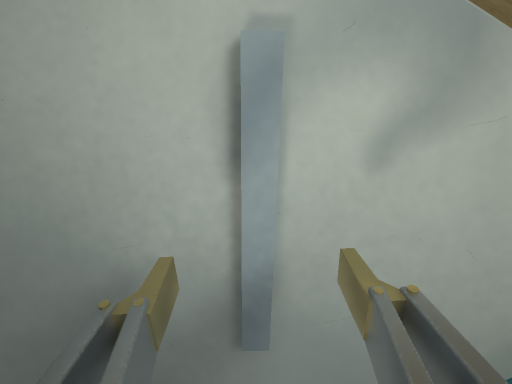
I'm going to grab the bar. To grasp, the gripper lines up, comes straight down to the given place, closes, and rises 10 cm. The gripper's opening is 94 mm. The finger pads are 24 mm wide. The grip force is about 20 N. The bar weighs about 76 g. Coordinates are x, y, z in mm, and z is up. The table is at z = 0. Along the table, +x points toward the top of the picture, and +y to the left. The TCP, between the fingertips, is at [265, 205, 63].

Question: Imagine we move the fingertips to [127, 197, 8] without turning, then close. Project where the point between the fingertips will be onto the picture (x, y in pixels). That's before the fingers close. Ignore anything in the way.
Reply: [264, 350]

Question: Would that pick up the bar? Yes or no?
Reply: Yes

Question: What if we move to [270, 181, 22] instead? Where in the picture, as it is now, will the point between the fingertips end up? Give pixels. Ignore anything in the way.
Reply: [289, 227]

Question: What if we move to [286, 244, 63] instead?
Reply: [185, 239]

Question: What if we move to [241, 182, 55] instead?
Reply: [292, 292]

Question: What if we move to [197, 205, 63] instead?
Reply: [257, 352]

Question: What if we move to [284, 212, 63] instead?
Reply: [244, 242]

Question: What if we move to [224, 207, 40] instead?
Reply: [253, 296]

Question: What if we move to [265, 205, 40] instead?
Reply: [256, 247]
